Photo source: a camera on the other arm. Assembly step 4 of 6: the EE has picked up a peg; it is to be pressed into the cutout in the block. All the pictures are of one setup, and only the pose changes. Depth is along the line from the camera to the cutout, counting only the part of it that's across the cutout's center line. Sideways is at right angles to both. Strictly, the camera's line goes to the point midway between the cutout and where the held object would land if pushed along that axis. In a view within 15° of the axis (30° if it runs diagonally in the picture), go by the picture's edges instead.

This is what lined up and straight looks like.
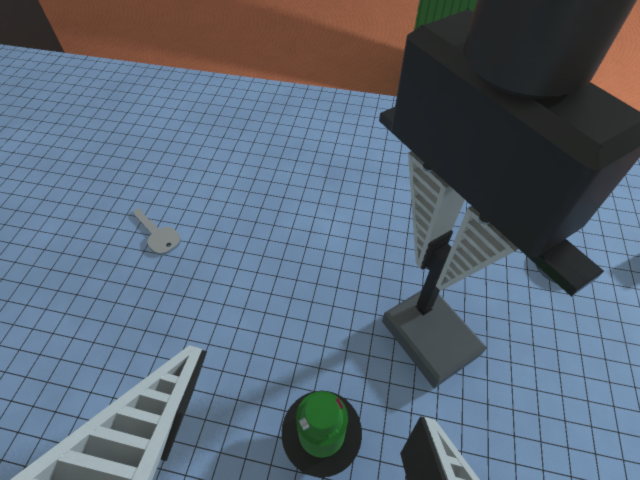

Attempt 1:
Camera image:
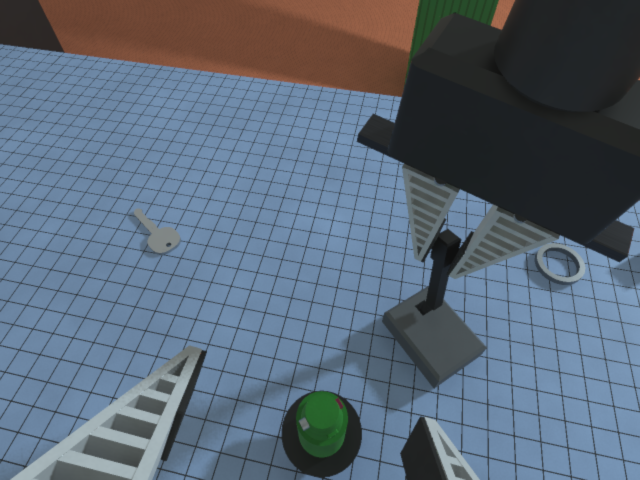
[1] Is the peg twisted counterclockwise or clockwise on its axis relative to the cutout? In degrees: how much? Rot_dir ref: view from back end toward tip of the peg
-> 0 degrees
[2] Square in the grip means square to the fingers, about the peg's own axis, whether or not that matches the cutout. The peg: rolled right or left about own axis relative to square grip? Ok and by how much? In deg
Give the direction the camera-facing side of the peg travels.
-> left, 29 degrees
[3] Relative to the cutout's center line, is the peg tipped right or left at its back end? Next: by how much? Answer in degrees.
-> left, 7 degrees
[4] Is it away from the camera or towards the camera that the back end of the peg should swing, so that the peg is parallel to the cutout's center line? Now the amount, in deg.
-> towards, 6 degrees
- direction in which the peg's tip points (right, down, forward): [0.06, 0.71, 0.70]

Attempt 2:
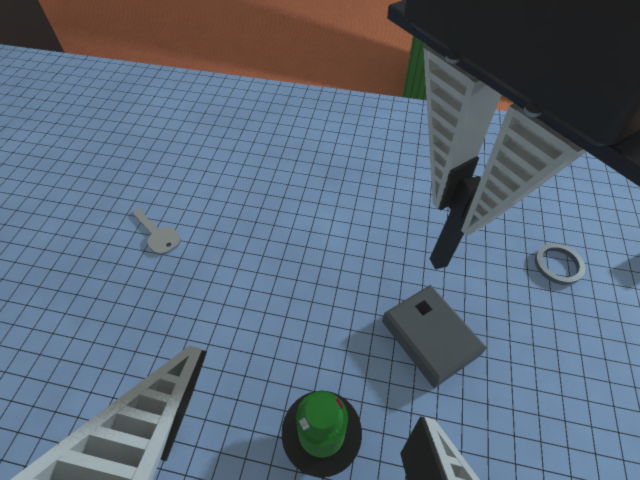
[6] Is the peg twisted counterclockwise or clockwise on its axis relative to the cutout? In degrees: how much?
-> clockwise, 15 degrees
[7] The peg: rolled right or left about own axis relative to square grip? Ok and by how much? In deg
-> left, 16 degrees
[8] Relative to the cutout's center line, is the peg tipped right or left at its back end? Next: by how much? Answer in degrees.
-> right, 2 degrees
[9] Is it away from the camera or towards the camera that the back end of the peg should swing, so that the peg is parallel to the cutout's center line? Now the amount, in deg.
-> towards, 2 degrees
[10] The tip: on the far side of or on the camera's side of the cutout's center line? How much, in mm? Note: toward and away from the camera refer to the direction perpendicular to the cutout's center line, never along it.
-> camera's side, 3.0 mm
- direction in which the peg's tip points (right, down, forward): [-0.05, 0.61, 0.79]

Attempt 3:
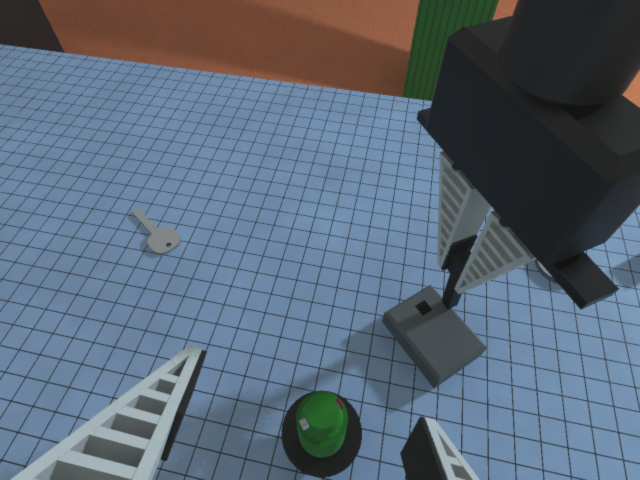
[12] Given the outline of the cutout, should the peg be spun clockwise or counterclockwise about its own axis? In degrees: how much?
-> counterclockwise, 9 degrees
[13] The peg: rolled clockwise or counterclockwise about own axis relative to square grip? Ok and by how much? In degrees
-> 0 degrees
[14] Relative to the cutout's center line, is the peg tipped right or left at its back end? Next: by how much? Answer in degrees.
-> left, 3 degrees
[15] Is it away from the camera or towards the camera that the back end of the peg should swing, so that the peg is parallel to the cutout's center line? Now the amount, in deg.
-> away, 7 degrees
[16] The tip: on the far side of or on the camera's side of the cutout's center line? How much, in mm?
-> far side, 11.0 mm
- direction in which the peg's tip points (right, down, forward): [0.11, 0.53, 0.84]

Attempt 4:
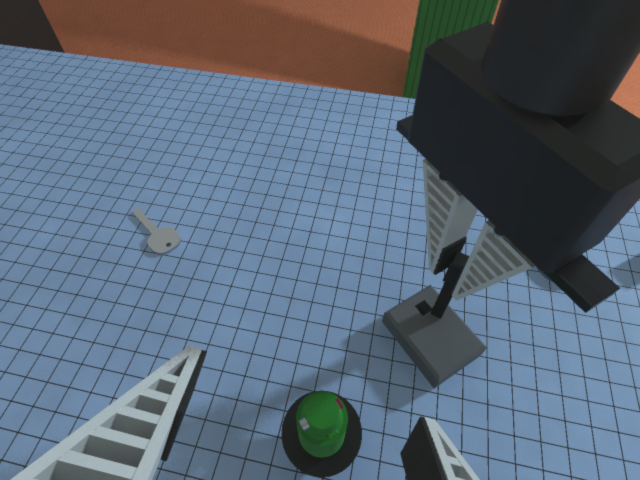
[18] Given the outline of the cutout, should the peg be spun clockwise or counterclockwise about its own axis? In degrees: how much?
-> clockwise, 28 degrees
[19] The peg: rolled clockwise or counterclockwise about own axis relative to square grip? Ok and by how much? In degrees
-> counterclockwise, 30 degrees
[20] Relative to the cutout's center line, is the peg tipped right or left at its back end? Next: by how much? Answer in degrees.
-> 0 degrees
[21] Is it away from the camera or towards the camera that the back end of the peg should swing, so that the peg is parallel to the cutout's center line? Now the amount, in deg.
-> 0 degrees
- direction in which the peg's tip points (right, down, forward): [0.00, 0.59, 0.80]

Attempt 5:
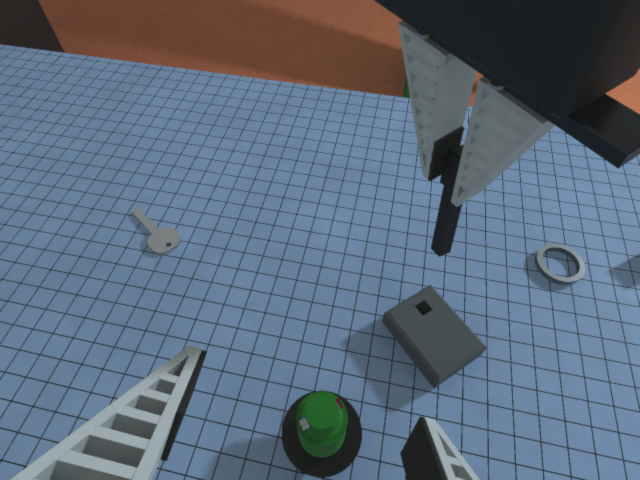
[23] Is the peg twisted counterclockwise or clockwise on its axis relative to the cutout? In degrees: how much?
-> clockwise, 4 degrees
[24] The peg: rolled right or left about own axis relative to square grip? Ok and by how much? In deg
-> left, 5 degrees
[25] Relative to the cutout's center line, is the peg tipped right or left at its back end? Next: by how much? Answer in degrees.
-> left, 6 degrees
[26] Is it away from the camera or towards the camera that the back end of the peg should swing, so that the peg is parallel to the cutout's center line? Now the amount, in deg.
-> towards, 10 degrees
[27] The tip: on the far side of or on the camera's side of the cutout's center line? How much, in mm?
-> far side, 0.3 mm
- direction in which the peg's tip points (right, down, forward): [0.02, 0.75, 0.66]

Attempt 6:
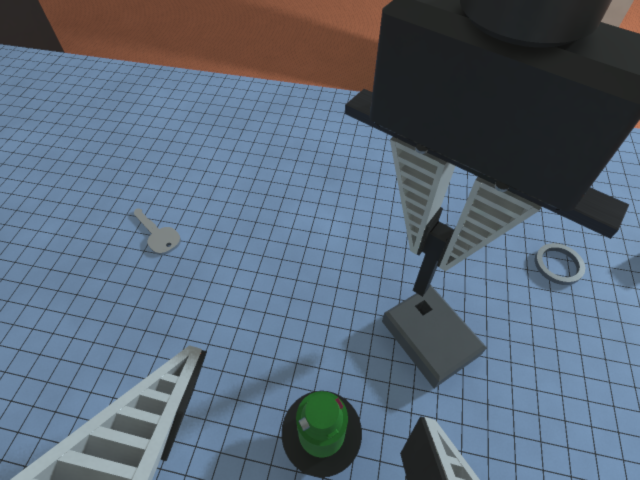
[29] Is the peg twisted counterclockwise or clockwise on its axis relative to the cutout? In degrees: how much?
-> counterclockwise, 20 degrees
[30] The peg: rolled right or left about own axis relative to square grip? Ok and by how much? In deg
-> left, 1 degree
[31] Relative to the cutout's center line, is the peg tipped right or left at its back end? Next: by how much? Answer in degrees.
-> 0 degrees
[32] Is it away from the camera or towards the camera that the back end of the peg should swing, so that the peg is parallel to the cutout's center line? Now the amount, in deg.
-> 0 degrees
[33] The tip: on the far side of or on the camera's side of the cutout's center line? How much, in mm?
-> far side, 0.8 mm
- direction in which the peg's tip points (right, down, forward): [0.00, 0.59, 0.80]

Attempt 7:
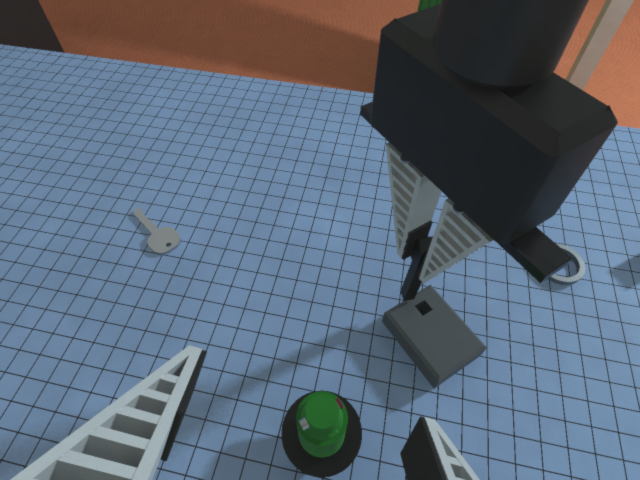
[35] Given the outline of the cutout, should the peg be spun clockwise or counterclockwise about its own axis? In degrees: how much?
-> counterclockwise, 21 degrees
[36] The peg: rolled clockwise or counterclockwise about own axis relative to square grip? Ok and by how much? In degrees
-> clockwise, 21 degrees
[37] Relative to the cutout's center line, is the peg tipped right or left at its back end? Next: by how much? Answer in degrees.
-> right, 2 degrees
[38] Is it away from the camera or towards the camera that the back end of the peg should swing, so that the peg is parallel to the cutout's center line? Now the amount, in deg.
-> away, 1 degree
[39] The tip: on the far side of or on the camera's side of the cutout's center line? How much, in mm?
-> far side, 2.7 mm
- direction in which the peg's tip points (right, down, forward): [-0.02, 0.57, 0.82]
